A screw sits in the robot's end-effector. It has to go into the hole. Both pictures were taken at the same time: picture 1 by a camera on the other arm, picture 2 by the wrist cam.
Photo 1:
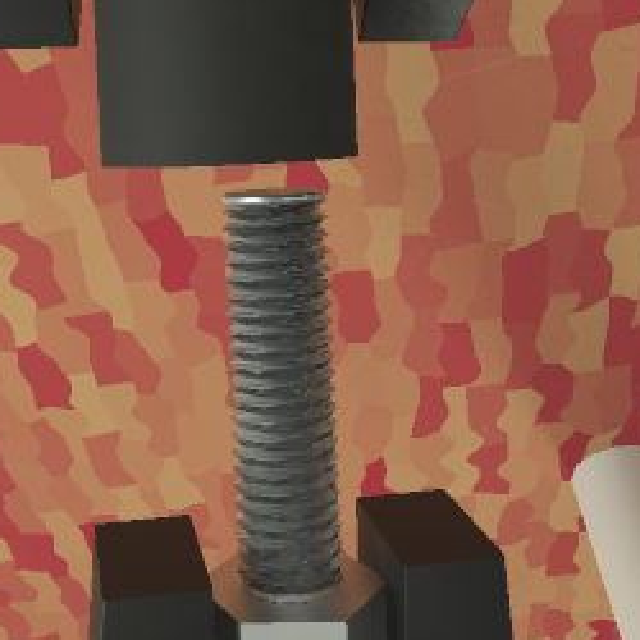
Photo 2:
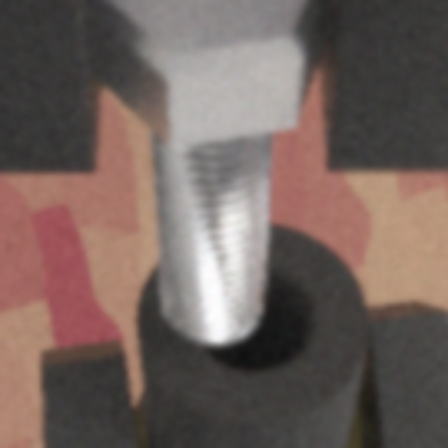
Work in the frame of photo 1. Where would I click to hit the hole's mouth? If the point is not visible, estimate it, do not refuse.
[229, 160]

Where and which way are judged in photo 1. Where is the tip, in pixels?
[273, 191]

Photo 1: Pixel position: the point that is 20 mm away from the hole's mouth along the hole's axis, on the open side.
[241, 431]

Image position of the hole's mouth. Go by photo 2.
[252, 318]

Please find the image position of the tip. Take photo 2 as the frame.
[212, 302]

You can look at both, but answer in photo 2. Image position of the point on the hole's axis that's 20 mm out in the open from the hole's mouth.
[259, 170]

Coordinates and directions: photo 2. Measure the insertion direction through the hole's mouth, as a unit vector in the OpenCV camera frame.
[-0.01, 0.49, 0.87]

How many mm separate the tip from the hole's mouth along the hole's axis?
2 mm

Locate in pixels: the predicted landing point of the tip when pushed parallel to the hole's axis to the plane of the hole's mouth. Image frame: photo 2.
[212, 318]

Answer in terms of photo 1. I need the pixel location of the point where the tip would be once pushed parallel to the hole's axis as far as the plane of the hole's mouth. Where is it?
[272, 158]

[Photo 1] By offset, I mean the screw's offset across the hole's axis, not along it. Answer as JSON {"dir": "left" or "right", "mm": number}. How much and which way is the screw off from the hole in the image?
{"dir": "right", "mm": 3}

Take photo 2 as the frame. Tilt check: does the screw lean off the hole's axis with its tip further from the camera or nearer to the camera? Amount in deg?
0 deg
